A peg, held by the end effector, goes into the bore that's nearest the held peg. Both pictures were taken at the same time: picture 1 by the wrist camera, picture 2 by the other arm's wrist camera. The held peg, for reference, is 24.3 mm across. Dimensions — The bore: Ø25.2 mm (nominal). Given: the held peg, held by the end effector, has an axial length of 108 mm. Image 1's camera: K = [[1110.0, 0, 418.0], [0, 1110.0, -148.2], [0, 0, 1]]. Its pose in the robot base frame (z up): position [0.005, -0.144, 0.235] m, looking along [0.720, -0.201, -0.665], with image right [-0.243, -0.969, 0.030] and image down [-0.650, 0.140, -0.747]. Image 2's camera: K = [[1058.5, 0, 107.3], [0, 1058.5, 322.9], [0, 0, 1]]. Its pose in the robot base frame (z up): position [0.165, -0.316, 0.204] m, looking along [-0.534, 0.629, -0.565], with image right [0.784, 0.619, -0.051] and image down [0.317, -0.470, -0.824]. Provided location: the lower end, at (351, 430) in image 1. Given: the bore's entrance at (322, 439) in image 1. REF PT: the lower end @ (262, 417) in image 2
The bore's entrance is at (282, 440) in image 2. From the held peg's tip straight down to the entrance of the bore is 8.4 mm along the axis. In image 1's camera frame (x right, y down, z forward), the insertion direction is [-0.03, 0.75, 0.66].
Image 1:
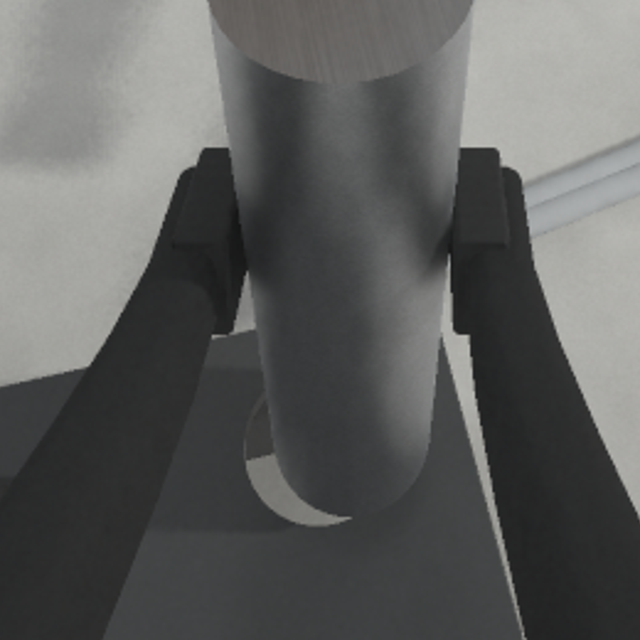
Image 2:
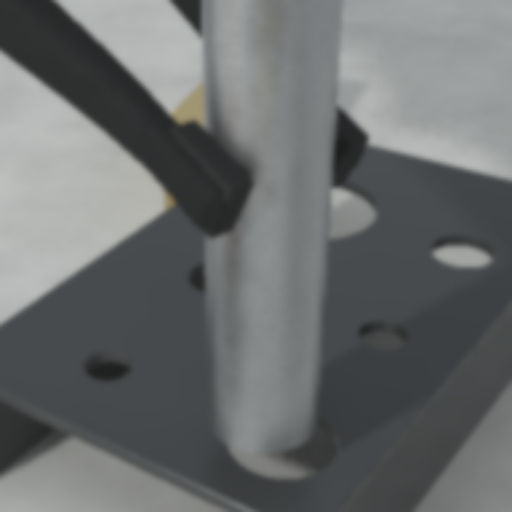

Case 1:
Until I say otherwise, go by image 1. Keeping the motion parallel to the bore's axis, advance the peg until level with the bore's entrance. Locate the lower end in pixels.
(352, 451)
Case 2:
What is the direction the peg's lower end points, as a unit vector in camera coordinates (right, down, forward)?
[-0.03, 0.74, 0.68]
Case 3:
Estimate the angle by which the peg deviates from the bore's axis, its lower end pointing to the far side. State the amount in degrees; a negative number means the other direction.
1
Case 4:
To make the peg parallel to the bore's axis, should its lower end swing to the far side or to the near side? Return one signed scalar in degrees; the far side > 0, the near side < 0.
-1
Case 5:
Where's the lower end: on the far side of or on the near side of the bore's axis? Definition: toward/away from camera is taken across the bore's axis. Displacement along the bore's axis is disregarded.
near side
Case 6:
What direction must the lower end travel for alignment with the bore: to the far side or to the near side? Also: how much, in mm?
2 mm to the far side
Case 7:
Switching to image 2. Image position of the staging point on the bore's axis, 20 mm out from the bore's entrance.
(286, 370)
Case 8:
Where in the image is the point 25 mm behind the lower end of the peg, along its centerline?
(264, 324)
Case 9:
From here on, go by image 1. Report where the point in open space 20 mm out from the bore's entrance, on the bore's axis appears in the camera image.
(318, 386)
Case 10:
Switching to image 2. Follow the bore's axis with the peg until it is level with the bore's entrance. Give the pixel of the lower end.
(261, 446)
